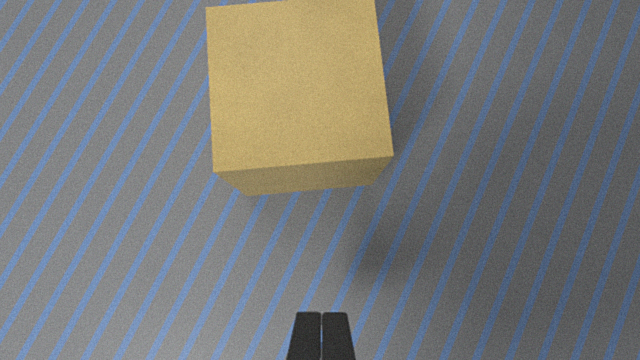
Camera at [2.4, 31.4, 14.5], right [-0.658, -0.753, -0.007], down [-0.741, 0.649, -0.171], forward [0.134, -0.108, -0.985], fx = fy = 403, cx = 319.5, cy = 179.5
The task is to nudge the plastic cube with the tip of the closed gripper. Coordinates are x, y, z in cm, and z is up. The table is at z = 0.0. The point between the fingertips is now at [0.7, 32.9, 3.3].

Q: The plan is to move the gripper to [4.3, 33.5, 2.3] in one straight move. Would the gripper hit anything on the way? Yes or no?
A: No

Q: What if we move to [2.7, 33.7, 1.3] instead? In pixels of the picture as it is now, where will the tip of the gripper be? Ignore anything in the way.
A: [261, 292]

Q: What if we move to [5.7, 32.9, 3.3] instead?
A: [203, 194]
